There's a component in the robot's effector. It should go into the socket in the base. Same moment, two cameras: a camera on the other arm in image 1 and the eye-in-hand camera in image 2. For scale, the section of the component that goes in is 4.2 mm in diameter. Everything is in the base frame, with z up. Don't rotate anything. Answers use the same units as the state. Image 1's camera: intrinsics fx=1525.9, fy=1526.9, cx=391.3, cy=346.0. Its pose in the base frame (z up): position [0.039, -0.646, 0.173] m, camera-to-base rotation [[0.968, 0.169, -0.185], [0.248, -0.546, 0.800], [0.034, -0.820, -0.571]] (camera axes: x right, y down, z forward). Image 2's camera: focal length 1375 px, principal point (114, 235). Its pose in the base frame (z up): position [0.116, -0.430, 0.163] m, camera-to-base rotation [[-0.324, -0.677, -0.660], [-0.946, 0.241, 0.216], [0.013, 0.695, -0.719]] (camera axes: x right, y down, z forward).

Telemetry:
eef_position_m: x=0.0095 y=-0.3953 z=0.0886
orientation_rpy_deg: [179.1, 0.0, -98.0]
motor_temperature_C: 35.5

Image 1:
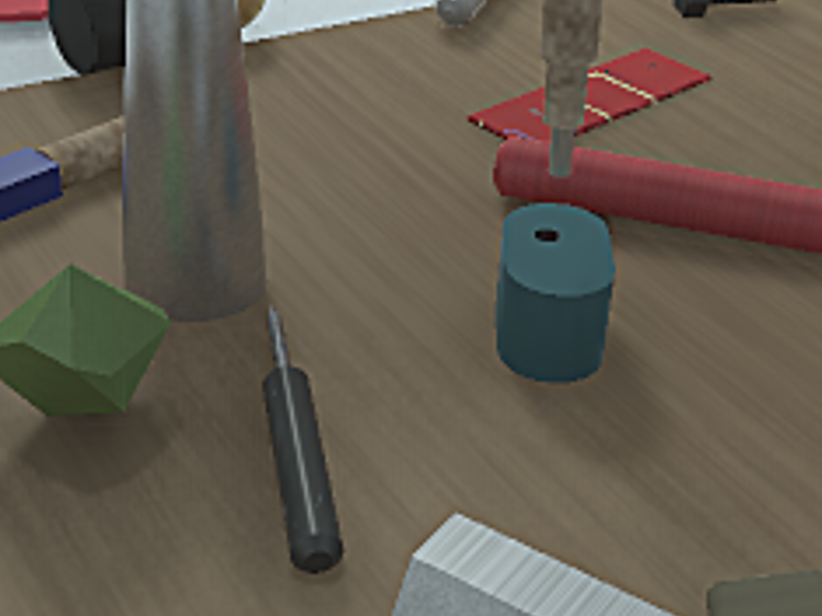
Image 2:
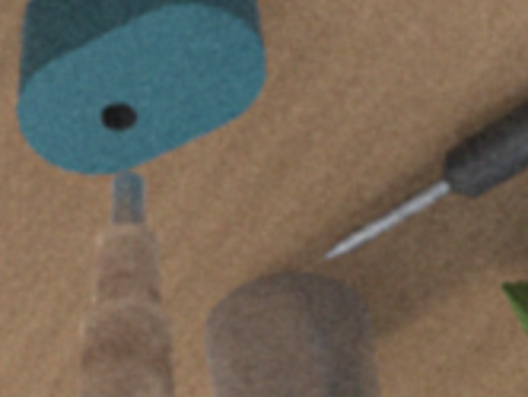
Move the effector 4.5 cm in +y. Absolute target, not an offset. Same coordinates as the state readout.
x=0.0095 y=-0.3503 z=0.0886
